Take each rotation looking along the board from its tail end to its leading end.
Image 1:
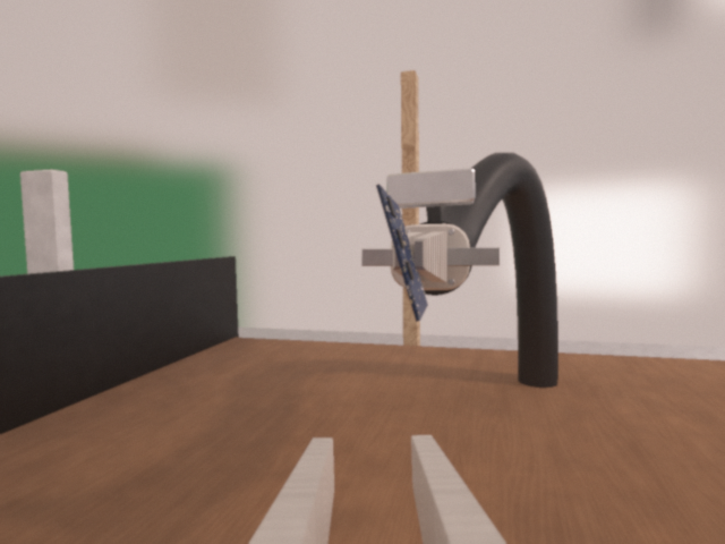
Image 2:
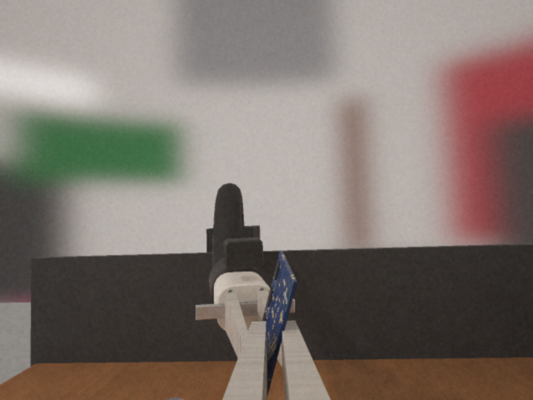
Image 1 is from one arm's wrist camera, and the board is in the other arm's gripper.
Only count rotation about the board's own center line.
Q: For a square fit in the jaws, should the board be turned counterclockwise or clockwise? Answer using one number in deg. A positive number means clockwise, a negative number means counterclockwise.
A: -16
